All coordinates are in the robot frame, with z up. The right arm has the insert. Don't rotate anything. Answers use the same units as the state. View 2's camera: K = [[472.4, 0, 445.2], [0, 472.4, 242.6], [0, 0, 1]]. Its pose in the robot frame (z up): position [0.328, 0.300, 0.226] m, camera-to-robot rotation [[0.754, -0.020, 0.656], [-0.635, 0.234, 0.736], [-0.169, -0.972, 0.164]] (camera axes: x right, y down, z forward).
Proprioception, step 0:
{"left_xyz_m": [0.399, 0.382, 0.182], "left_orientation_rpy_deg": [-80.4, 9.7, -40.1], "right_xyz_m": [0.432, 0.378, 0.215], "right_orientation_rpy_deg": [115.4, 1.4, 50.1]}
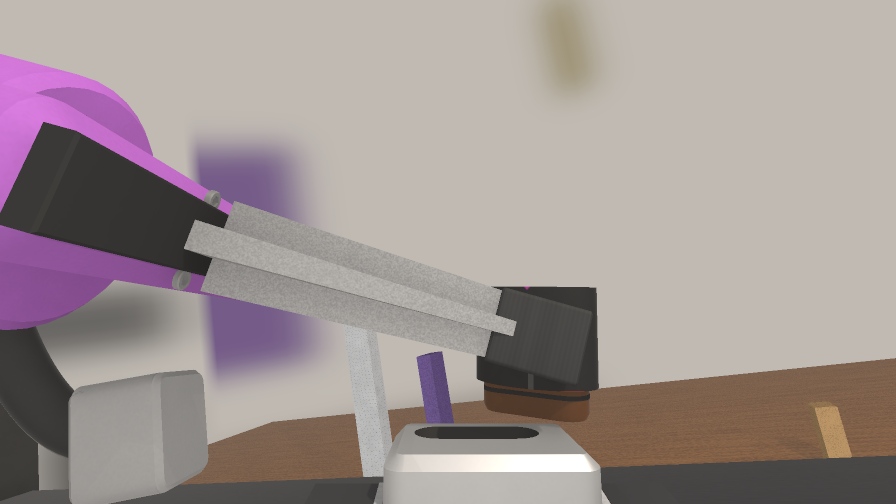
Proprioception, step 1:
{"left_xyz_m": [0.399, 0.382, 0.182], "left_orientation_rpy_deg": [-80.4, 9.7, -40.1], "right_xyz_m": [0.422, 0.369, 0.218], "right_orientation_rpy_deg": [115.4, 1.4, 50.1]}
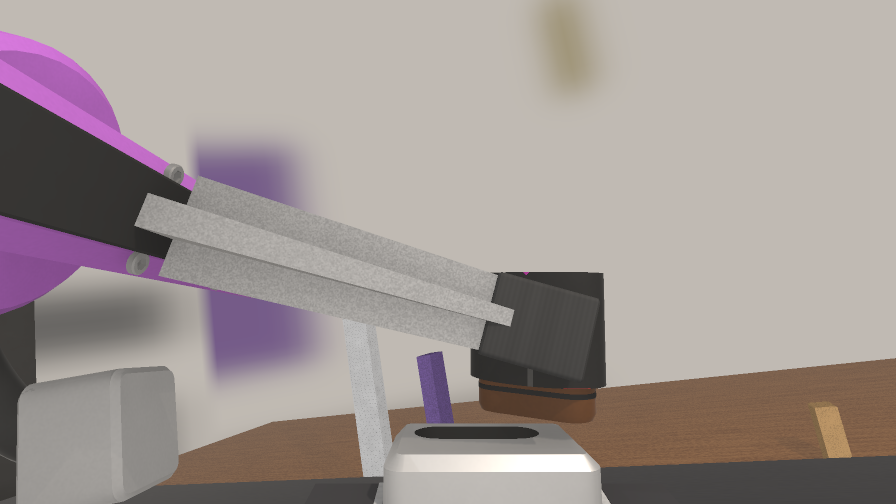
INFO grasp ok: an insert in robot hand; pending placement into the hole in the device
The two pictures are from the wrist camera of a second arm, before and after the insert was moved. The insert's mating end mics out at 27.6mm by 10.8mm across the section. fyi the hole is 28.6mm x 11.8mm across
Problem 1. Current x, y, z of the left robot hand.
[0.399, 0.382, 0.182]
